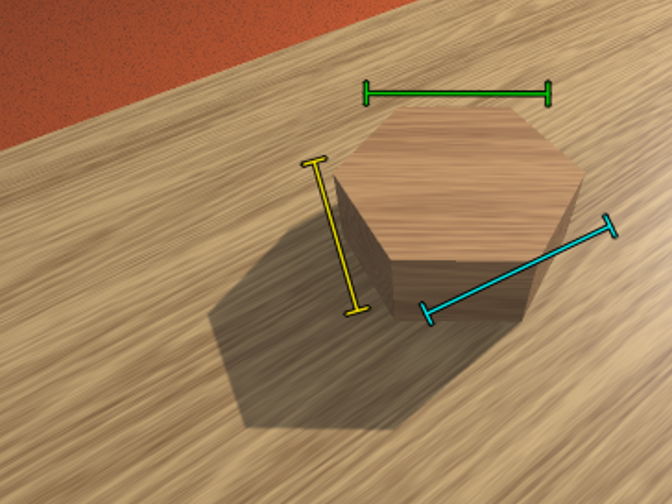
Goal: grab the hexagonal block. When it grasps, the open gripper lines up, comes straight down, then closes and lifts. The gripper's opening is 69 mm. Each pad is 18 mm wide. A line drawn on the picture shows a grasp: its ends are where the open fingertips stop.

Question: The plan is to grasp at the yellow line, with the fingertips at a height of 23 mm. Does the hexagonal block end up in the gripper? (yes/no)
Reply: no
